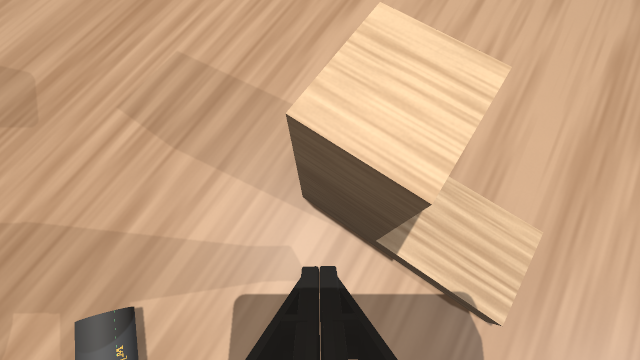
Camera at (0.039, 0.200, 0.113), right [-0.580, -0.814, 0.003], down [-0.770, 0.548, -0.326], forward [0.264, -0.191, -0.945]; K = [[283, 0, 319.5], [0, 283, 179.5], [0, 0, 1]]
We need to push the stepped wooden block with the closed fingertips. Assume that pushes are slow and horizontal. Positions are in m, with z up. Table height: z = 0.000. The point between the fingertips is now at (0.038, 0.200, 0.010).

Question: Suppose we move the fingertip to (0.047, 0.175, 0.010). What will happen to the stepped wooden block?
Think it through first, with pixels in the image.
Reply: The push goes from (319, 279) to (360, 217).
In the image, it goes mostly up.
The center of mass is at (391, 170). Projected to the push's height, it's at (380, 186).
The push's line passes through the center of mass.
Pushing up, through the center of mass, slides it with almost no turn.
Answer: It slides along with almost no turn.

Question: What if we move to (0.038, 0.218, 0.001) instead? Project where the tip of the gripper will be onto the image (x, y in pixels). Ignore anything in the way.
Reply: (278, 310)
